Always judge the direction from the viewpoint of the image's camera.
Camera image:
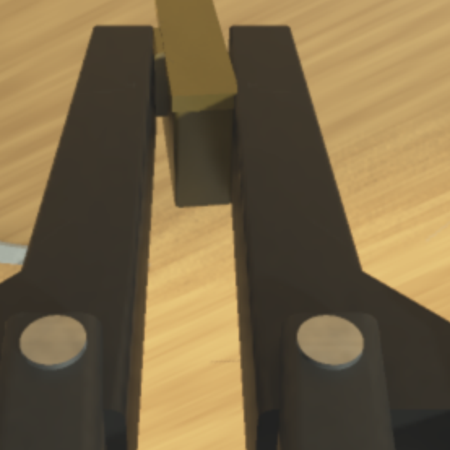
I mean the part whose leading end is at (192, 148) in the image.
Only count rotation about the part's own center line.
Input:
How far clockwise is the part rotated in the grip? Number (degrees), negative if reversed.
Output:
-6.1
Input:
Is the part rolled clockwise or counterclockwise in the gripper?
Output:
Counterclockwise
